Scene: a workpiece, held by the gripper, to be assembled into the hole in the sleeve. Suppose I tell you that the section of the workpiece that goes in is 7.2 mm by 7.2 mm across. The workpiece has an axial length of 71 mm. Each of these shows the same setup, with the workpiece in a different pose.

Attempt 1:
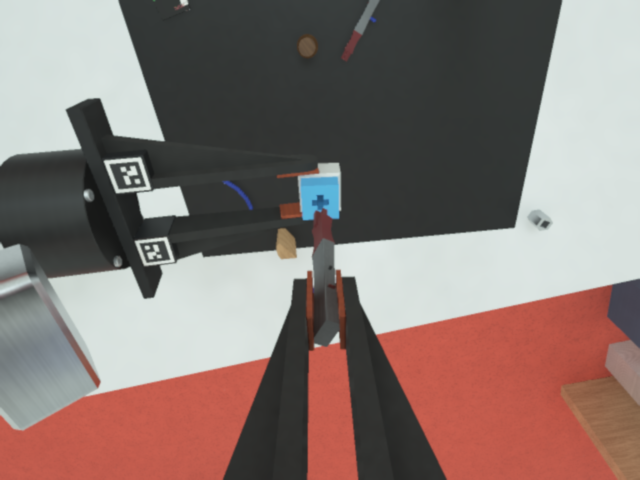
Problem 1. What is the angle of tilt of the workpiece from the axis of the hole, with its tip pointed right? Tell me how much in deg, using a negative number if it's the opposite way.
0.0
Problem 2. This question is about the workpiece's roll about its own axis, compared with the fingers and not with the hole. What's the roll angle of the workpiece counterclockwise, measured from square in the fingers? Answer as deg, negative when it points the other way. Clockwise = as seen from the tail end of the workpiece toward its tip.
-28.1
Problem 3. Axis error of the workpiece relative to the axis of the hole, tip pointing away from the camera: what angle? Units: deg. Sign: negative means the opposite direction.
0.0
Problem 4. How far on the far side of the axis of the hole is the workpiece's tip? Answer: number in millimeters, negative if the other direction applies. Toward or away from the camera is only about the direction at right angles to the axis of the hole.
0.3
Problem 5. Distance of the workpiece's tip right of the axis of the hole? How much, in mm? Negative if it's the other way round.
0.4
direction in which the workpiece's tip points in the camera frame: [-0.02, -0.54, 0.84]

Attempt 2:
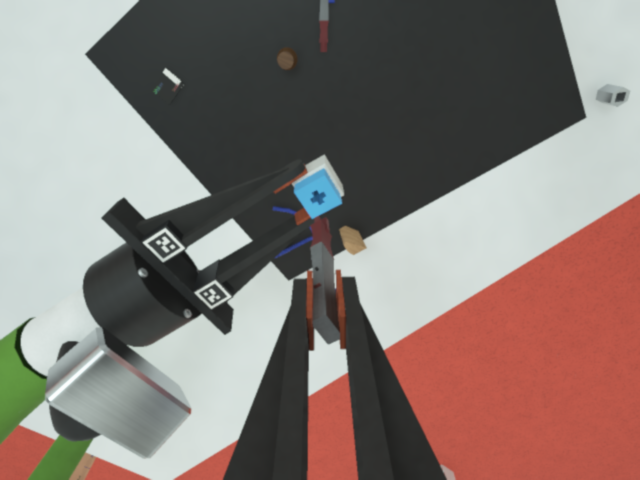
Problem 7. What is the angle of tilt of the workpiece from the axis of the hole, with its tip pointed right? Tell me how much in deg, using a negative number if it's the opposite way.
-0.6
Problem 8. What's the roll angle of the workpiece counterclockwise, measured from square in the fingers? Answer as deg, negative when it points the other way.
28.6
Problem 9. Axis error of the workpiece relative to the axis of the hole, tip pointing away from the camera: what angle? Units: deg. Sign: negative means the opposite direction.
4.3
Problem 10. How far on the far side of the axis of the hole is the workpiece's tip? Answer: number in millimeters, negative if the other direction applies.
1.2
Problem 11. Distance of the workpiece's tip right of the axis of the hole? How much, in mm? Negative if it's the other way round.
0.8
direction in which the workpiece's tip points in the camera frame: [-0.02, -0.47, 0.88]
